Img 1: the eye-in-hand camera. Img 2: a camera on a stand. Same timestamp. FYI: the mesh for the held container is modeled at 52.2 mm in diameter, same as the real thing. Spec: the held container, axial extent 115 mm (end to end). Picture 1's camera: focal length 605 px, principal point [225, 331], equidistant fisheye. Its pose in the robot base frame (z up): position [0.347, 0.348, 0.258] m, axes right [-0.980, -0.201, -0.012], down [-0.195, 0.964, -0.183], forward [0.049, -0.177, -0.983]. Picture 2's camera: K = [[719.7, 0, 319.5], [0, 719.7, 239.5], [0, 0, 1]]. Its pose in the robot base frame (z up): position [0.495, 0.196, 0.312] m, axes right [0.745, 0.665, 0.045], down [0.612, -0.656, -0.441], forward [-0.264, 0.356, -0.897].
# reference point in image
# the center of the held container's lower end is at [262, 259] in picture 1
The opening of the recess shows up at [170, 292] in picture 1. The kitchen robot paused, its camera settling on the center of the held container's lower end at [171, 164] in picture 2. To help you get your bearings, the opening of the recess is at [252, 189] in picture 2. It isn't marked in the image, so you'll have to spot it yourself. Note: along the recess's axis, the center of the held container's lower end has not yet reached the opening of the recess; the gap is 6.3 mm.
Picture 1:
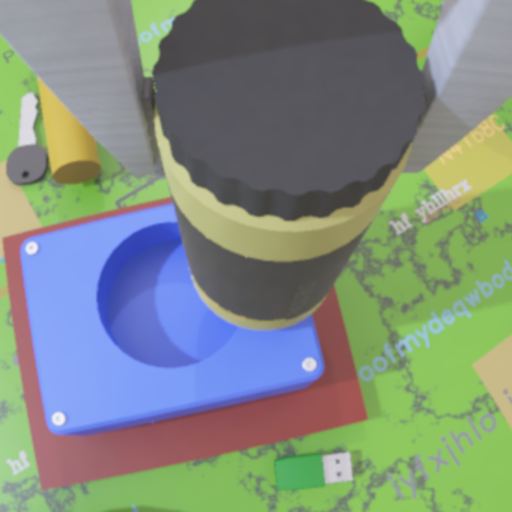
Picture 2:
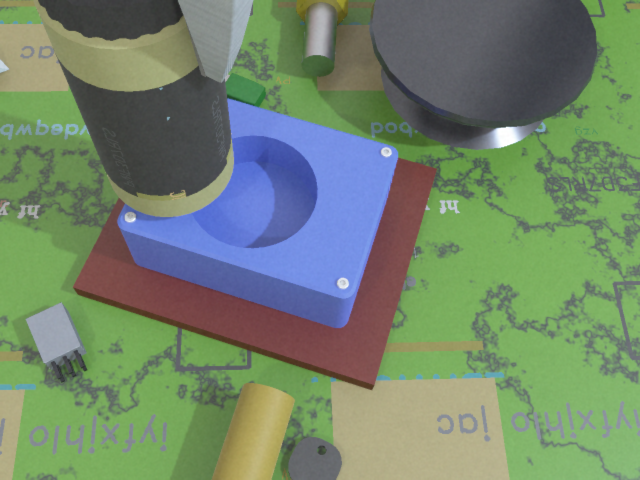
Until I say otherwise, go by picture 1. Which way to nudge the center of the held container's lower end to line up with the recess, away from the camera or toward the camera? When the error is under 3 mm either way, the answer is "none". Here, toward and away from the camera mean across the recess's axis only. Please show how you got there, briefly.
Picture 1: lower end at [262, 259], recess at [170, 292]
Picture 2: lower end at [171, 164], recess at [252, 189]
Let g be the gap along the axis, d the offset away from picture 1's camera, and s the offset to the right in picture 1
s ≈ 34.1 mm
In picture 1 it looks -1.6 mm out along the axis: 0.27 g + 0.92 d - 0.28 s = -1.6
In picture 2 it looks 12.9 mm out along the axis: 0.5 g - 0.74 d + 0.44 s = 12.9
Solving: g = 6.0 mm, d = 6.9 mm
So: Toward
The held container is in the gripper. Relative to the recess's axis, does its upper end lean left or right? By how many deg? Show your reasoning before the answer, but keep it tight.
Lower end at [262, 259]
50 mm back along its center line: [270, 206]
If it were straight, that would be at [270, 206]
The difference has a component of 0.0 px left
At about 3.59 px/mm, that's 0.0 / 3.59 = 0.0 mm
Its upper end leans asin(0.0 / 50) = 0° that way
So: 0°
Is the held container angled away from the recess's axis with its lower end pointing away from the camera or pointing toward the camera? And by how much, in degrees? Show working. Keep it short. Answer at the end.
If it were straight, the held container would be seen about 18° from end-on
It's seen about 18° from end-on
Its upper end leans 18 - 18 = 0°
So: 0°
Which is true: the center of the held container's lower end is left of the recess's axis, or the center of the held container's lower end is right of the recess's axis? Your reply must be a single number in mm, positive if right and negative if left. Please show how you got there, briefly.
Lower end at [262, 259], recess at [170, 292]
Gap along the axis ≈ 6.3 mm
Pushed straight in, it lands at [261, 264]
Its miss has a component of 94.0 px right
Scale that way ≈ 2.75 px/mm
Offset = 94.0 / 2.75 = 34.2 mm
So: +34.2
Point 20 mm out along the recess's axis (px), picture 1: [164, 277]
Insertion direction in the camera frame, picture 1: [0.01, 0.18, 0.98]
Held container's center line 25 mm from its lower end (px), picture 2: [162, 129]
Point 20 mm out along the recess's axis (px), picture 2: [250, 164]
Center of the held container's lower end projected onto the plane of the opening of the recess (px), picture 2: [173, 172]
